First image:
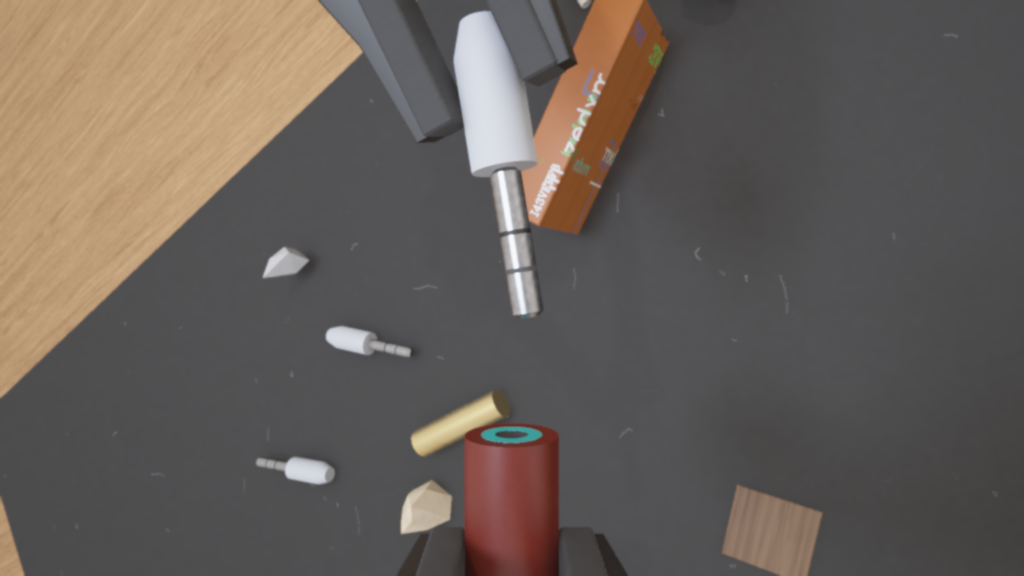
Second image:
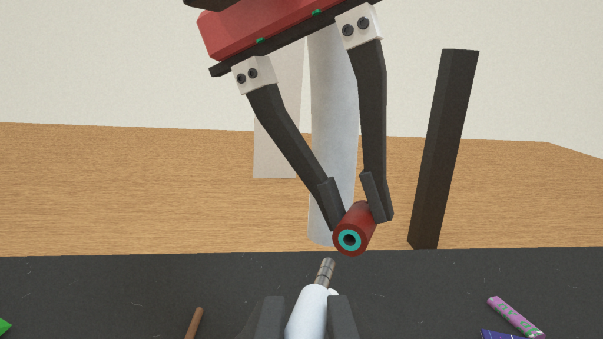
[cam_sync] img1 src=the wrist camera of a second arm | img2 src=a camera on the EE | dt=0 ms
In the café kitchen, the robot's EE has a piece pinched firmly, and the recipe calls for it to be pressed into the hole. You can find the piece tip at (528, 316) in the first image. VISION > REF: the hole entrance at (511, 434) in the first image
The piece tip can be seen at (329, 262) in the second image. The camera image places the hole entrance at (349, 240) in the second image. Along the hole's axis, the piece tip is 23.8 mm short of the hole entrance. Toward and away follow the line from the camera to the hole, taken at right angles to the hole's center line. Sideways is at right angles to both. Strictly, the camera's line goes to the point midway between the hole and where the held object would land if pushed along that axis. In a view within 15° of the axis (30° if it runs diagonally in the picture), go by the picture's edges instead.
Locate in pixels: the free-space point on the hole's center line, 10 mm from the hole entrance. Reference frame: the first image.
(511, 385)
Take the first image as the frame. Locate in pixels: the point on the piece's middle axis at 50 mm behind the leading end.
(488, 70)
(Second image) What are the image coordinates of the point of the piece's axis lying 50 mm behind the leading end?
(304, 333)
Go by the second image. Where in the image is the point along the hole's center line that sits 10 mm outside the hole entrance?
(344, 249)
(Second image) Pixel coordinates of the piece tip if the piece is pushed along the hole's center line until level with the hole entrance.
(342, 240)
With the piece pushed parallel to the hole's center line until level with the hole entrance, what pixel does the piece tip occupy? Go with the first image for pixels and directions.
(529, 435)
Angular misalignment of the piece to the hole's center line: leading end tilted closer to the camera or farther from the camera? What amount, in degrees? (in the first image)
0°
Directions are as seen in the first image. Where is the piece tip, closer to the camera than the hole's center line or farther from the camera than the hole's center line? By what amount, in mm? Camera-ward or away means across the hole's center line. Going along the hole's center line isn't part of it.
Closer, 0.5 mm
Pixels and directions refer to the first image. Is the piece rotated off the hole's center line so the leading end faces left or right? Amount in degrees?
Right, 9°
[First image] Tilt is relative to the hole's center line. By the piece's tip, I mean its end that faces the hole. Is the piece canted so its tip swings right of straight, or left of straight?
Right
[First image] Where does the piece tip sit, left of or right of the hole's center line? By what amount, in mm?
Right, 3.5 mm
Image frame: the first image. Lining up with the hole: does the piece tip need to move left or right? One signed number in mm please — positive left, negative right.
+3.5
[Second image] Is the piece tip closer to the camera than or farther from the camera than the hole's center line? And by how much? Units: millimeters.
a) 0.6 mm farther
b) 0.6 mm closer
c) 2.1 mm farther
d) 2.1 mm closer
c
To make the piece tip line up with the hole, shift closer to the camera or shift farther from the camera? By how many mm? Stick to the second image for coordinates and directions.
Closer, 2.1 mm
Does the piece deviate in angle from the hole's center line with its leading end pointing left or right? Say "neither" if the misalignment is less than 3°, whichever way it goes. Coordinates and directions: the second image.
Left
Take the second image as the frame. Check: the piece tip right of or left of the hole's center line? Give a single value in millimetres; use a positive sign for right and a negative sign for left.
-2.9
